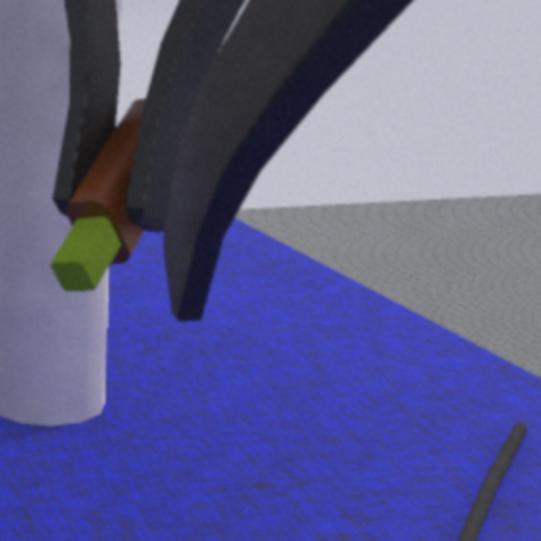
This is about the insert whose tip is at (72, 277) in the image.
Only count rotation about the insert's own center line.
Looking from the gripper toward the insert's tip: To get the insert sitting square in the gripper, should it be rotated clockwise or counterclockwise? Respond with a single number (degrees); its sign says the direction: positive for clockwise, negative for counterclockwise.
-14
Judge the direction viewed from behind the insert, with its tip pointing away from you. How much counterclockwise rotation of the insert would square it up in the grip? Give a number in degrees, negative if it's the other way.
14
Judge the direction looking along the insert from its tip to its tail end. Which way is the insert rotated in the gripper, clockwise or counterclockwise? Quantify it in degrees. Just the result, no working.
counterclockwise, 14°
